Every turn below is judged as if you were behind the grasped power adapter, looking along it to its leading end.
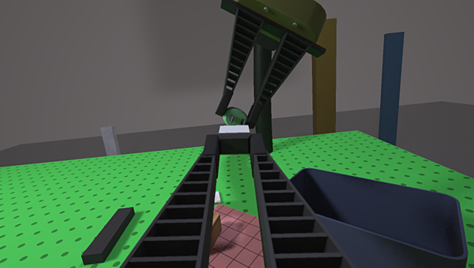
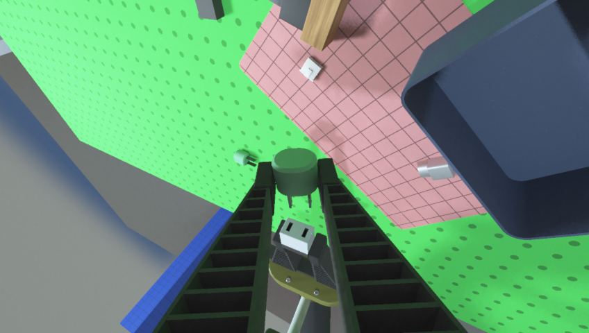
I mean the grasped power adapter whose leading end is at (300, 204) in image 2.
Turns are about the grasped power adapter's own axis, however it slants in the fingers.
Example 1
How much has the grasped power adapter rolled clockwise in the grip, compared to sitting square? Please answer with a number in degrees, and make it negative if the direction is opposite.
6

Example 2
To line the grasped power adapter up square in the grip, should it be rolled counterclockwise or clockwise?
counterclockwise

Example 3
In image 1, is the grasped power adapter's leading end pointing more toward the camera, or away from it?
toward

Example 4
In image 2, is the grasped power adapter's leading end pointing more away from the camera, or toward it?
away
